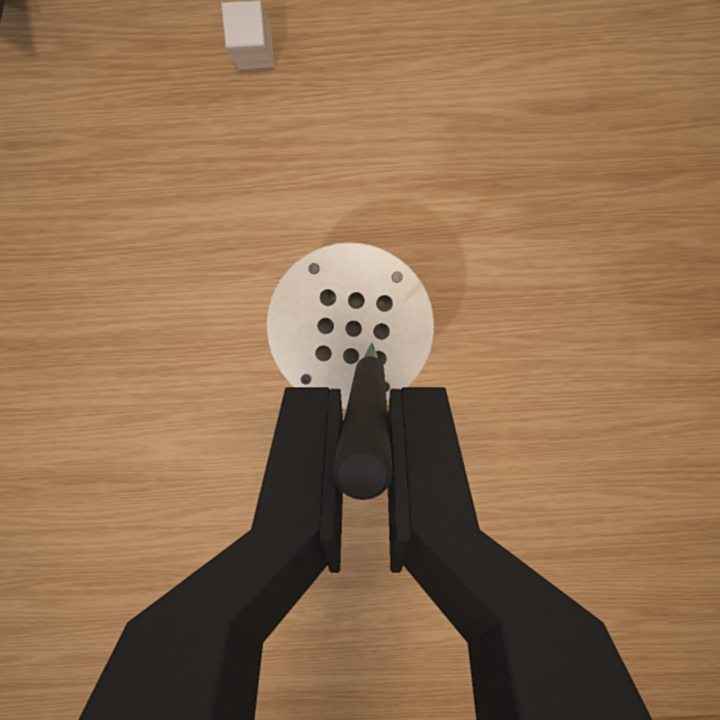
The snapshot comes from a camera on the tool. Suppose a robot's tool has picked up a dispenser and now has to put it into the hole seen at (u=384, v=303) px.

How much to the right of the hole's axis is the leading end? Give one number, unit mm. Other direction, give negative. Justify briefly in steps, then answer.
Leading end at [371, 344], hole at [384, 303]
Gap along the axis ≈ 34.0 mm
Pushed straight in, it lands at [370, 333]
Its miss has a component of 13.5 px left
Scale that way ≈ 2.0 px/mm
Offset = 13.5 / 2.0 = 6.8 mm
Answer: -6.8
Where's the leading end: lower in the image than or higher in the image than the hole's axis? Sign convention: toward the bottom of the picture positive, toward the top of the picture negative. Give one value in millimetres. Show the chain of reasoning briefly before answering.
Leading end at [371, 344], hole at [384, 303]
Gap along the axis ≈ 34.0 mm
Pushed straight in, it lands at [370, 333]
Its miss has a component of 29.7 px toward the bottom of the picture
Scale that way ≈ 2.0 px/mm
Offset = 29.7 / 2.0 = 14.8 mm
Answer: +14.8
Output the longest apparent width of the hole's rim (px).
17 px
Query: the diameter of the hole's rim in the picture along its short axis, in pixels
17 px
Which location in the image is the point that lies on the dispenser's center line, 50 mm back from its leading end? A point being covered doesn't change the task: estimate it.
[369, 370]
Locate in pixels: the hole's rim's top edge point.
[384, 294]
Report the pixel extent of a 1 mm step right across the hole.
2.0
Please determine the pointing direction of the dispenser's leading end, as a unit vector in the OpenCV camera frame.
[0.03, -0.20, 0.98]
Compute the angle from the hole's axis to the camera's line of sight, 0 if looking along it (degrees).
5 degrees
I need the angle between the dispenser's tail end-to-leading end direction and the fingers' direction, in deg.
39 degrees
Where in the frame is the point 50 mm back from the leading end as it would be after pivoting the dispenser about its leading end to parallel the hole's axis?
[373, 371]
